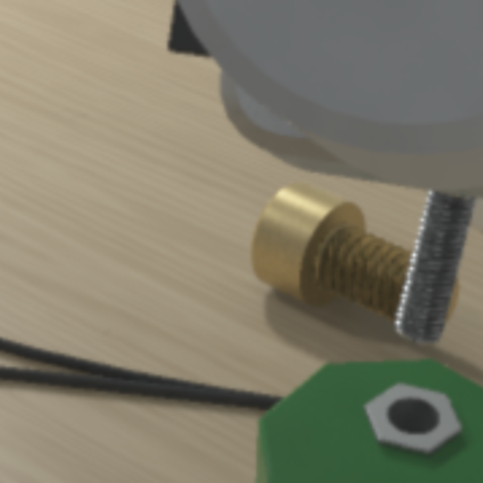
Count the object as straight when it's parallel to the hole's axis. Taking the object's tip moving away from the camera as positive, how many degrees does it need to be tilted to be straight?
13.1°
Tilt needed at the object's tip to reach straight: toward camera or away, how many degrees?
Away, 13.1°
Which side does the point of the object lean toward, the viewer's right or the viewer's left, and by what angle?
The viewer's left, 8.4°
